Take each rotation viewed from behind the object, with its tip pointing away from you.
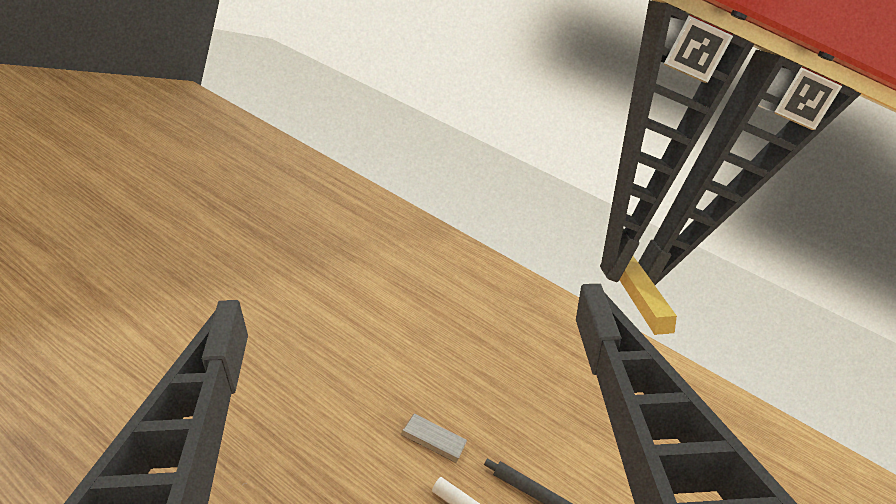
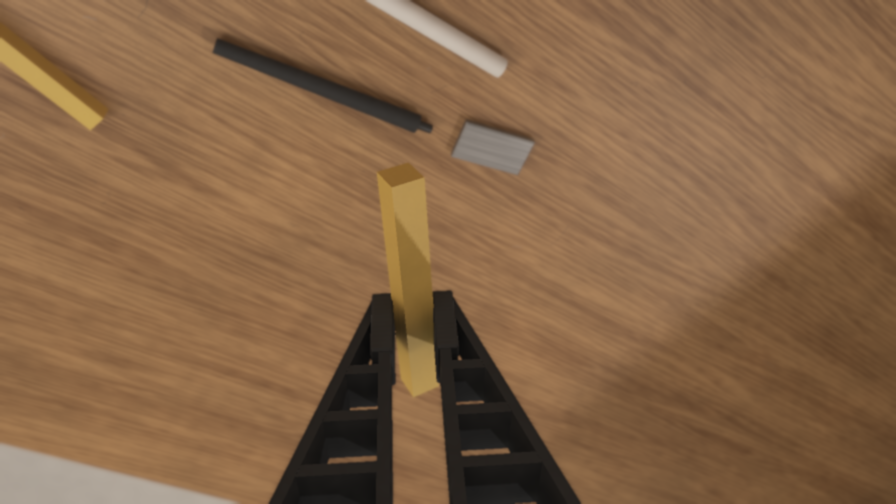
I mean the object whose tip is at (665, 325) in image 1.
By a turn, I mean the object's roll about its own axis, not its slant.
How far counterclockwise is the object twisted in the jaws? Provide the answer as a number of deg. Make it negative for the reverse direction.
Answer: -25

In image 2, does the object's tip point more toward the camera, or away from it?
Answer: Toward

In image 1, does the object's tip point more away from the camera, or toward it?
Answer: Toward
